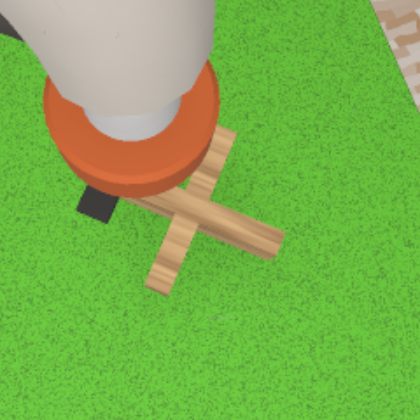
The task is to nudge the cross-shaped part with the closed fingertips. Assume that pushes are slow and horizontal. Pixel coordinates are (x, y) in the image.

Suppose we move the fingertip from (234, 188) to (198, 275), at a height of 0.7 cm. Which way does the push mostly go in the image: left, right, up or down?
down

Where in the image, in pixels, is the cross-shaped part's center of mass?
(190, 210)

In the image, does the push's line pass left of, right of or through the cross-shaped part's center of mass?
Right of it

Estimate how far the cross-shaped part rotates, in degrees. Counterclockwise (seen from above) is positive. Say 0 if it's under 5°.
-37
